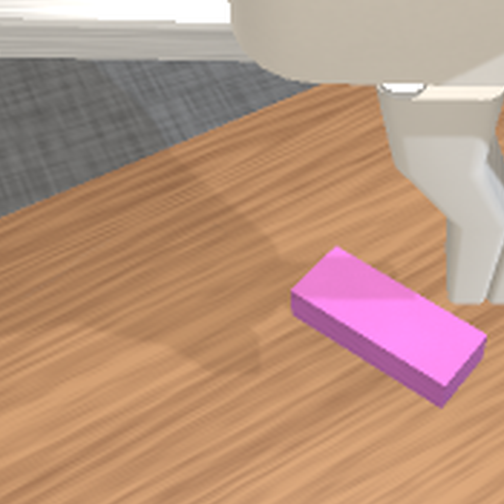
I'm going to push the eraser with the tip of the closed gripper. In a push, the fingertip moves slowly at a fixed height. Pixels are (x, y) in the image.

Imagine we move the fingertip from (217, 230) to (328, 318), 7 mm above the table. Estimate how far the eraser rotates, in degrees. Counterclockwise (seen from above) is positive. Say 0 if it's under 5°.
16
